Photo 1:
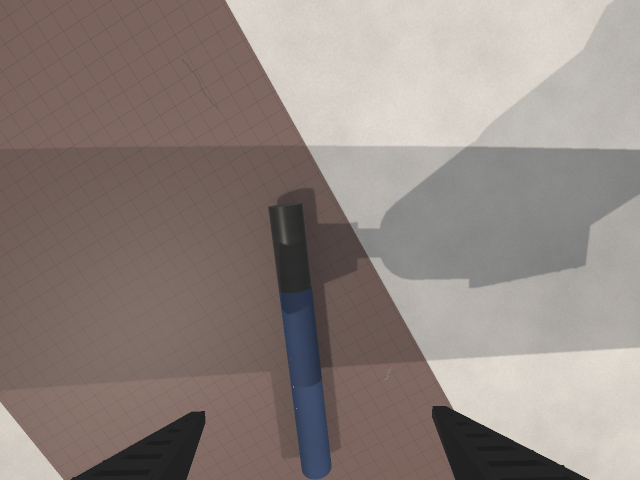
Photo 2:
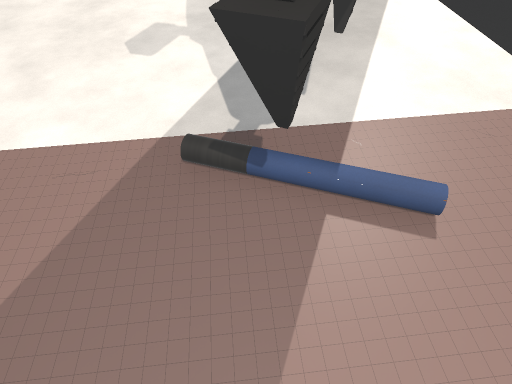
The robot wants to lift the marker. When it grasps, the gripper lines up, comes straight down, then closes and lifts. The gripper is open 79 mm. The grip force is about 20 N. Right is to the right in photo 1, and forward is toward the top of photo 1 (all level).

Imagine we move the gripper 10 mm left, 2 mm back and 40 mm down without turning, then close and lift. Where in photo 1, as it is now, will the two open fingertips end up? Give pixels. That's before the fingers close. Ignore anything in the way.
(209, 362) and (382, 358)

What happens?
The fingers miss it, and close on air.

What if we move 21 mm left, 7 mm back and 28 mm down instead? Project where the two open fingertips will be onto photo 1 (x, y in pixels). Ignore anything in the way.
(177, 388) and (361, 384)
